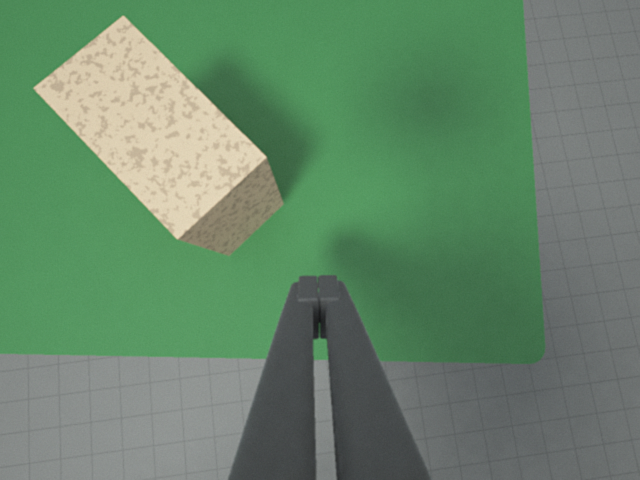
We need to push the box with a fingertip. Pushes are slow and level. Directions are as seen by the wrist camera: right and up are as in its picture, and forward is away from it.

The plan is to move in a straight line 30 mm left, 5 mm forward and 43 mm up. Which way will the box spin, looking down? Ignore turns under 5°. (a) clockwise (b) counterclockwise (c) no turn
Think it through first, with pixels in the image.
The push goes from (318, 294) to (238, 176).
In the image, it goes mostly up.
The center of mass is at (186, 159). Projected to the push's height, it's at (173, 146).
The push's line passes right of the center of mass.
Pushing up, right of the center of mass, turns it counterclockwise.
Answer: b

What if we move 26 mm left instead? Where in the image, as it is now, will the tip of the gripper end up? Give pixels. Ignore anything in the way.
(244, 294)

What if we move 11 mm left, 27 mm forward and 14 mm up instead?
(294, 253)

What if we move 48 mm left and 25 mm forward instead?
(208, 284)
